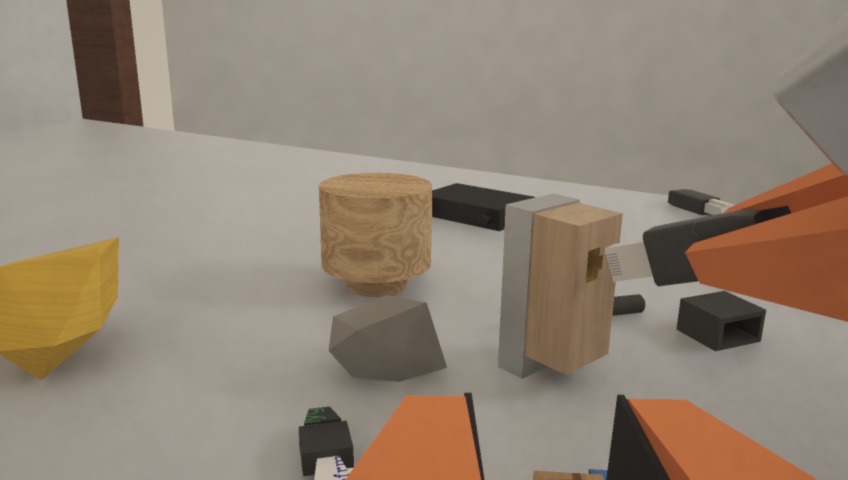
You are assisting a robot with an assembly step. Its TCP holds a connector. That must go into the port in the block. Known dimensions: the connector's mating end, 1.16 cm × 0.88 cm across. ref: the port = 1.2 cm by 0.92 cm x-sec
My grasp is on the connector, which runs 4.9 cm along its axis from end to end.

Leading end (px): [612, 262]
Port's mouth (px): [592, 265]
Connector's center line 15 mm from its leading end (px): [654, 256]
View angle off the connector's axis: 62.4 deg
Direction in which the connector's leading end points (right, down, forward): [-0.72, 0.17, 0.67]
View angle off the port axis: 58.2 deg
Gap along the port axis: 7.9 mm
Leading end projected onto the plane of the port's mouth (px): [593, 257]
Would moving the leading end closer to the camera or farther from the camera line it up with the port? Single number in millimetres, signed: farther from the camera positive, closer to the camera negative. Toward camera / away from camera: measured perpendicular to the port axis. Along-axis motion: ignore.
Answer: 1.3
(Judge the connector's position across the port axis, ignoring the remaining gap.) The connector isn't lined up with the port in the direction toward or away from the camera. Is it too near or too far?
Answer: Too near
